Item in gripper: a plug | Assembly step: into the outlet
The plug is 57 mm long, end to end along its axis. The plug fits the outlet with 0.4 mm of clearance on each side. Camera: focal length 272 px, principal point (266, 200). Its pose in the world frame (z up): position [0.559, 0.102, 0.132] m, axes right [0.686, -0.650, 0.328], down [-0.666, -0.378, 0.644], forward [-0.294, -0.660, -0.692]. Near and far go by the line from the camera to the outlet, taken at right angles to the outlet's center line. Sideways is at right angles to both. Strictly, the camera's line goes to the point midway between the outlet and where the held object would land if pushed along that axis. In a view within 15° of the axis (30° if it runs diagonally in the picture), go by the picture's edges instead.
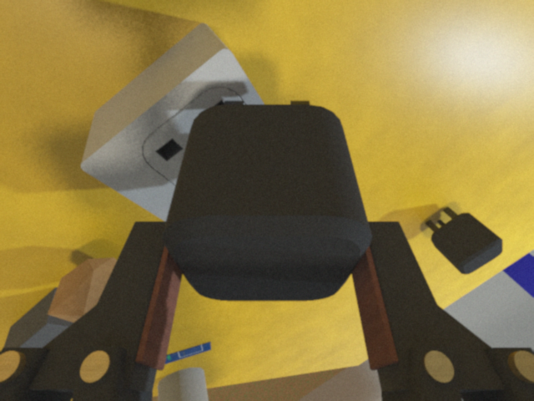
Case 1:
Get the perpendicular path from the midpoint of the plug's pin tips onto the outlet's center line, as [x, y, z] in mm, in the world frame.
[-20.5, 9.3, 0.0]
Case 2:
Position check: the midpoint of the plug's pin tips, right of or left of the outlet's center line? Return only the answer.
Right
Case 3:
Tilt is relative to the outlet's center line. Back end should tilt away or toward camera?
toward
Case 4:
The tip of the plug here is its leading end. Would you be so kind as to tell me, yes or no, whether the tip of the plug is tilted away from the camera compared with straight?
No
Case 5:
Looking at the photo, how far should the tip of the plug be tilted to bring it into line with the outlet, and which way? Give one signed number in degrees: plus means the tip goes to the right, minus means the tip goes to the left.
-21°
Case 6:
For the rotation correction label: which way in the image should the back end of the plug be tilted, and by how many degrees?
Right, 21°
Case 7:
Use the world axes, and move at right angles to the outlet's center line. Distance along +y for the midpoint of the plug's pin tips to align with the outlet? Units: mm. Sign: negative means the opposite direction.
9
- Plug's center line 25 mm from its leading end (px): (267, 178)
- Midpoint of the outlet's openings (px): (210, 149)
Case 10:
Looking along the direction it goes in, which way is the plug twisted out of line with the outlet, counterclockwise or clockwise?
It's twisted 29° clockwise out of line.
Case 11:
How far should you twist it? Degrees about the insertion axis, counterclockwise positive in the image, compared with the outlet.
+29
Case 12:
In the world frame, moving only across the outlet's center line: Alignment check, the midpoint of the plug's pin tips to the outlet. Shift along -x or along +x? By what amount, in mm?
21 mm -x
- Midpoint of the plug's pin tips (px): (267, 128)
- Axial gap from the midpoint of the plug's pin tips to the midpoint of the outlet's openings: 5 mm
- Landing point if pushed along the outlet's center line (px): (263, 122)
